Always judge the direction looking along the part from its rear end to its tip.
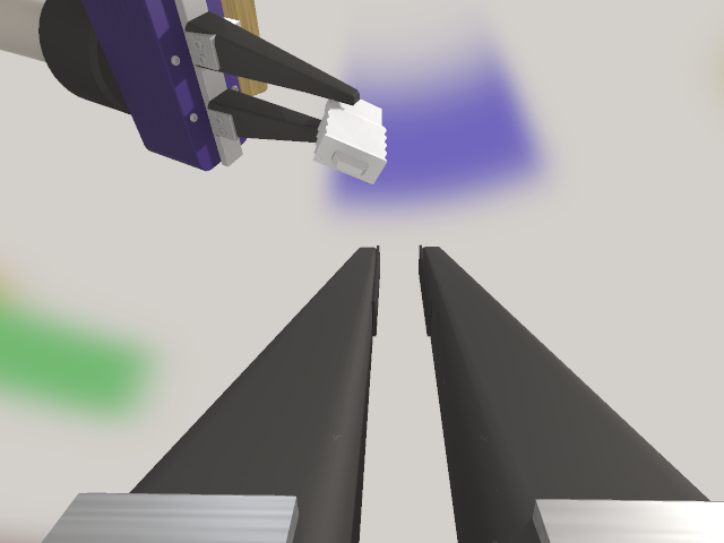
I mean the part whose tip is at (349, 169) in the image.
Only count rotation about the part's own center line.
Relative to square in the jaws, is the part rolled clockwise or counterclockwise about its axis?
Counterclockwise
